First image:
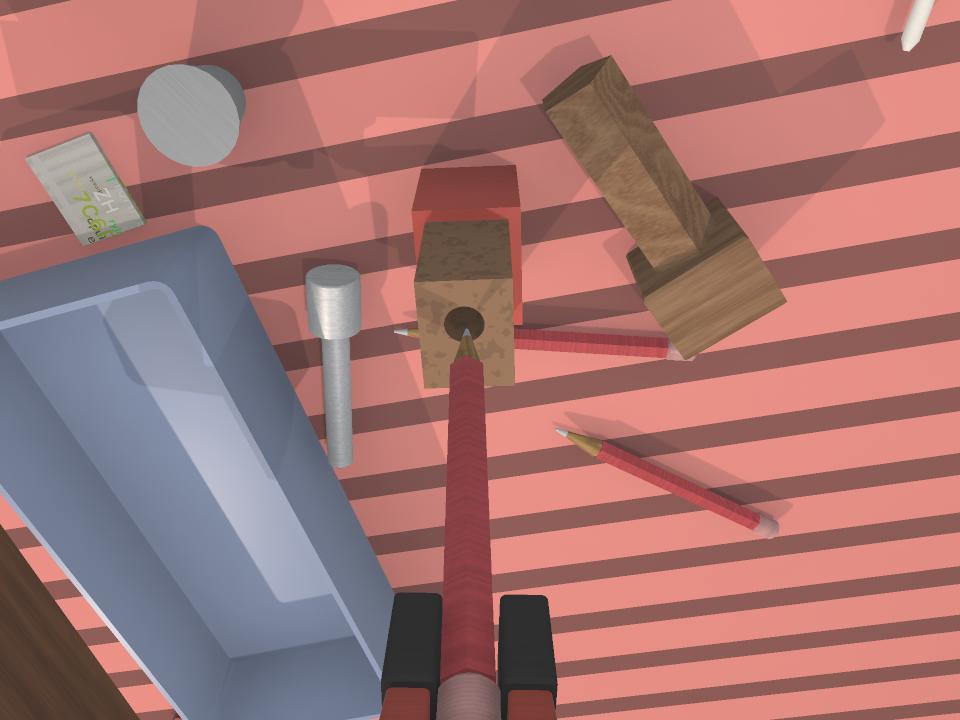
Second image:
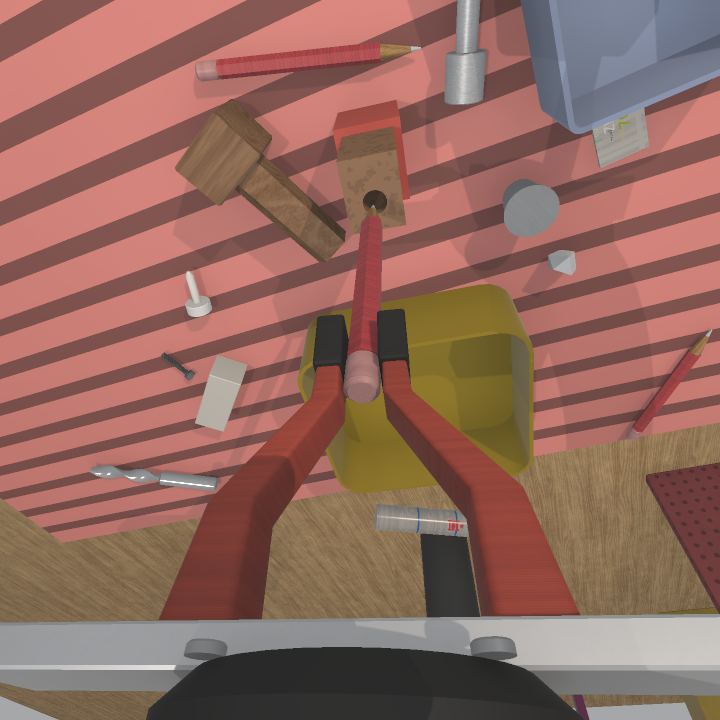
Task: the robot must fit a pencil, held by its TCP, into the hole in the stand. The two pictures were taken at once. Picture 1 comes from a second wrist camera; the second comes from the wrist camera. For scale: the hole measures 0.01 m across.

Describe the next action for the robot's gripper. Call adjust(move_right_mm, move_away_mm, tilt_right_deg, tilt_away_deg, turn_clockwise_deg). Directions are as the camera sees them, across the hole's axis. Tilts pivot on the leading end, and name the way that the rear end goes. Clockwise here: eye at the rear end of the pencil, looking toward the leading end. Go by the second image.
adjust(0.7, -0.3, 1, -1, 0)
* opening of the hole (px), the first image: (464, 324)
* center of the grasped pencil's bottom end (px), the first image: (466, 330)
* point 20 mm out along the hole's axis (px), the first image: (462, 367)
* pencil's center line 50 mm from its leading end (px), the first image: (467, 459)
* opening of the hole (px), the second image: (374, 202)
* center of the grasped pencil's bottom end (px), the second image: (373, 205)
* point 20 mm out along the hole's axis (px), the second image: (375, 221)
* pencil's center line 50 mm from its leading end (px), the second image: (369, 265)
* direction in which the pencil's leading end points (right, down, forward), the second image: [0.07, -0.63, 0.77]
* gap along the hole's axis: 3.1 mm
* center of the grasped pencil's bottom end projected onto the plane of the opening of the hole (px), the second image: (373, 203)
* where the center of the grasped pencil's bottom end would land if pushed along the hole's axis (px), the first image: (467, 323)
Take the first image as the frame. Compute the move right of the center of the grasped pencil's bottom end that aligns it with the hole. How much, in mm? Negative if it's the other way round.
-0.7
